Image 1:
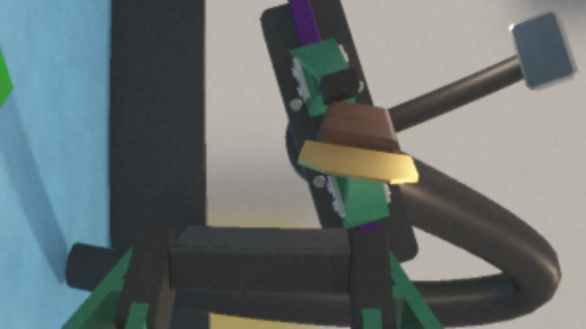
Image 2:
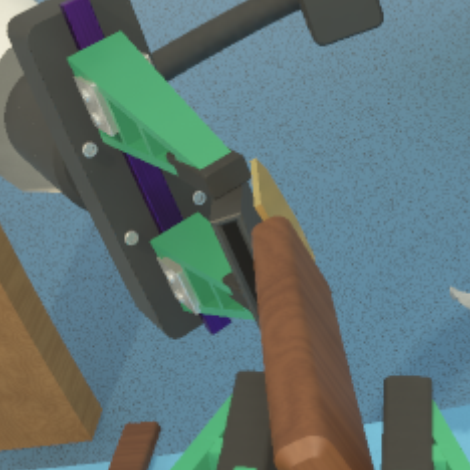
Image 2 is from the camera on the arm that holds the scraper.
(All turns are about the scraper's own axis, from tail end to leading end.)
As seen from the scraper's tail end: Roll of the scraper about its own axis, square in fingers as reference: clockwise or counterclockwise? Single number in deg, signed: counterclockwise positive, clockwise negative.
27
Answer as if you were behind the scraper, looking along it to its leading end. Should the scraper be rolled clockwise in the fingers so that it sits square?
Yes
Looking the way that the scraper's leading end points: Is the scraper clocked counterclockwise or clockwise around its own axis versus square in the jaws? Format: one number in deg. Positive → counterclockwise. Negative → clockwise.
27
